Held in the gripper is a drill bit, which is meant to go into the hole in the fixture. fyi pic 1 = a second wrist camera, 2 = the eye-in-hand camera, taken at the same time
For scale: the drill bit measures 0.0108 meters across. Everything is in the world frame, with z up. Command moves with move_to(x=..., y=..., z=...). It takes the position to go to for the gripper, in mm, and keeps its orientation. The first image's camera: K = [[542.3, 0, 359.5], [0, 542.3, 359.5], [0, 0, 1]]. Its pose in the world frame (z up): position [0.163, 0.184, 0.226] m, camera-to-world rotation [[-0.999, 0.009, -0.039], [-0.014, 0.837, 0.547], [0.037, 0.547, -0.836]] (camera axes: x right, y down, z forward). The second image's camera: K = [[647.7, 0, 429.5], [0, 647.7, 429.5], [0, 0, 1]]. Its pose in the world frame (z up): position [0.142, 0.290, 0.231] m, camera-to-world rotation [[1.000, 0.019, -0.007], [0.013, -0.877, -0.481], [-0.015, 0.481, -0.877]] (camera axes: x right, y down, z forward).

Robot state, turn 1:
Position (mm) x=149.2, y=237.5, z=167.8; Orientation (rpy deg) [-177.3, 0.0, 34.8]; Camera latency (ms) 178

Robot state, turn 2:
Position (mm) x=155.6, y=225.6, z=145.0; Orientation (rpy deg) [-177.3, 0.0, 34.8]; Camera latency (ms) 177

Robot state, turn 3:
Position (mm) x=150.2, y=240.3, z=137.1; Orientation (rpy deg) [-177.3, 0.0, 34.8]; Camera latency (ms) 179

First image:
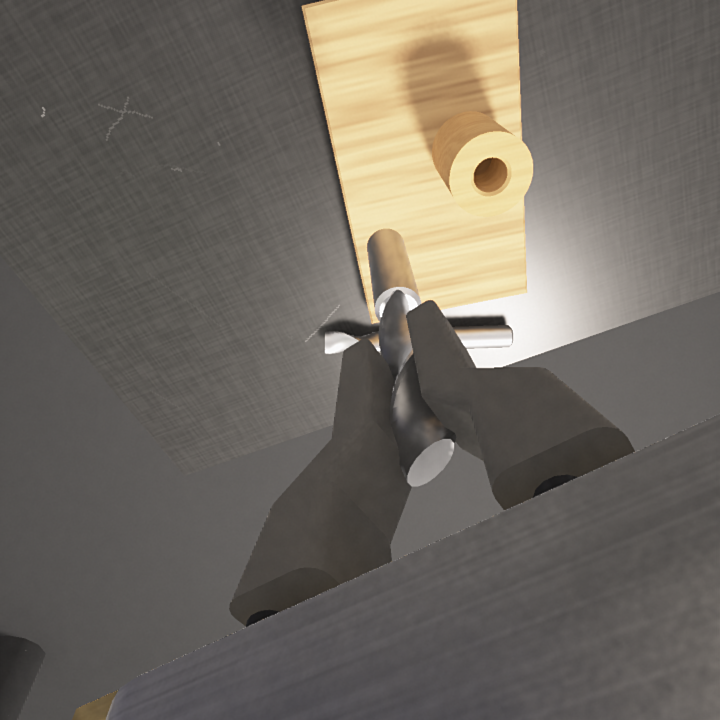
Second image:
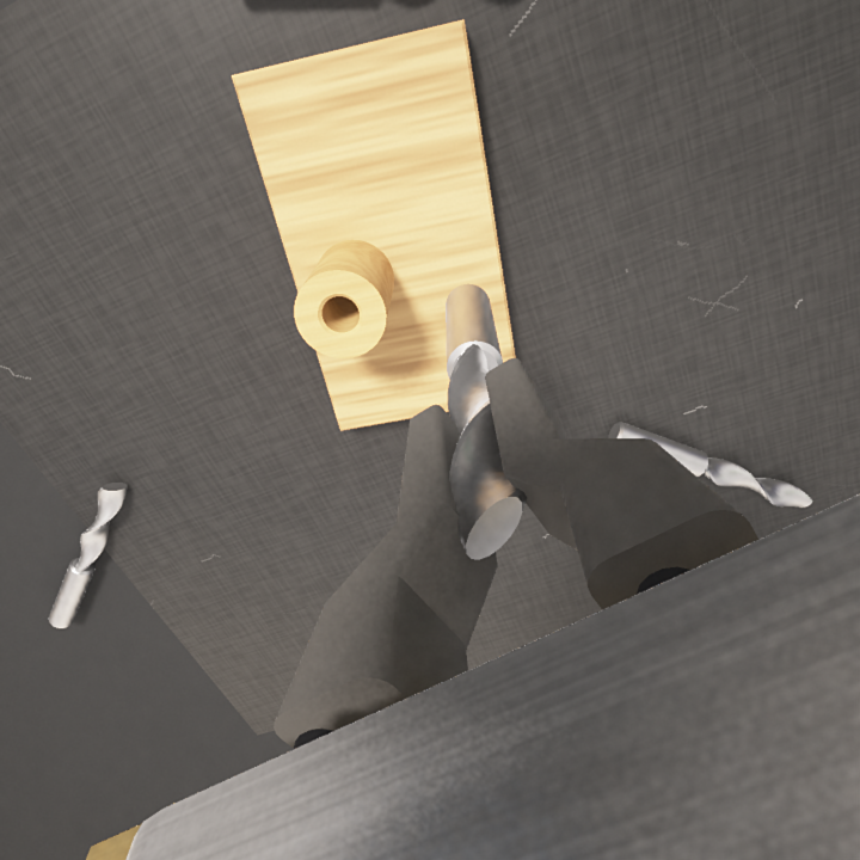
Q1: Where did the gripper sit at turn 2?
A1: x=155.6, y=225.6, z=145.0
